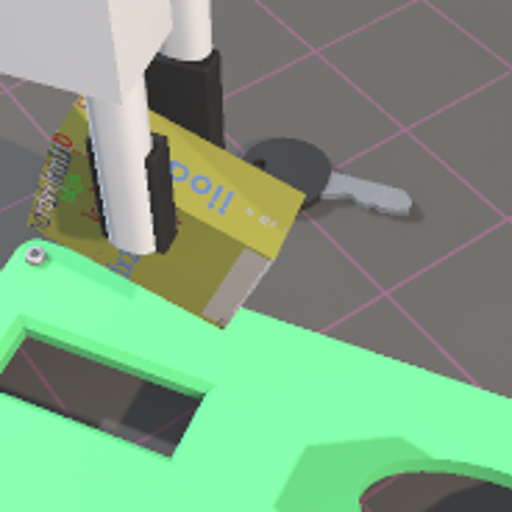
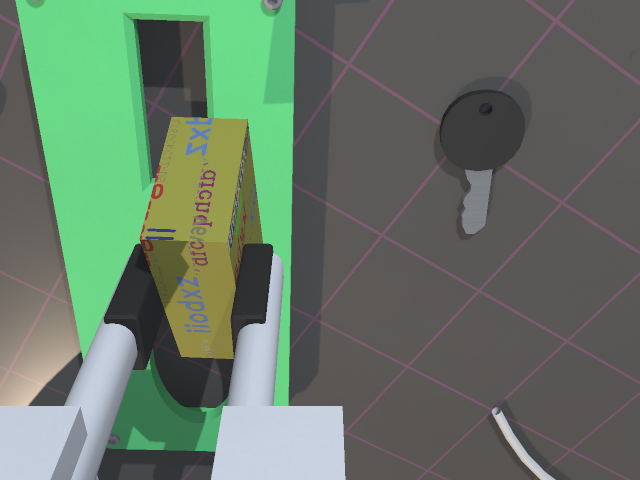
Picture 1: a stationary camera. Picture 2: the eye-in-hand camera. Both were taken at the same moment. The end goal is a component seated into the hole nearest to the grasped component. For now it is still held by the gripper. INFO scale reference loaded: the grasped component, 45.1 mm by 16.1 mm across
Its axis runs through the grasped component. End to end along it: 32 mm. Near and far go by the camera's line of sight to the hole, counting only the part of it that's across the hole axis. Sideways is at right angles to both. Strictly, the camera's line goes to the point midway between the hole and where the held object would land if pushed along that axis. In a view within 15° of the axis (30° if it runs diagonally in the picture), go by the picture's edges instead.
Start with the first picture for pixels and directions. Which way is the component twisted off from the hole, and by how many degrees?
Counterclockwise, 2.1°

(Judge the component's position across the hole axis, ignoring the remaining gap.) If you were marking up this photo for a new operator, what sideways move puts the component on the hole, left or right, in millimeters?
Left, 15.4 mm

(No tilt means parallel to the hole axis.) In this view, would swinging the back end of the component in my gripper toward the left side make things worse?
No

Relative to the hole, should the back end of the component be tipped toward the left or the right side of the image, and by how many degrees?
Toward the left side, 15.7 degrees

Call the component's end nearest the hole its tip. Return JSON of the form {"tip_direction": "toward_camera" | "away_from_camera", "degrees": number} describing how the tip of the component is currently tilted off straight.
{"tip_direction": "away_from_camera", "degrees": 14.6}

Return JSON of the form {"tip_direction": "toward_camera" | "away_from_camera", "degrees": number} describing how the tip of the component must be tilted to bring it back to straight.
{"tip_direction": "toward_camera", "degrees": 14.6}

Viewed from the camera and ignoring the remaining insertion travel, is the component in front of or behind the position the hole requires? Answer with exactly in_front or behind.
behind
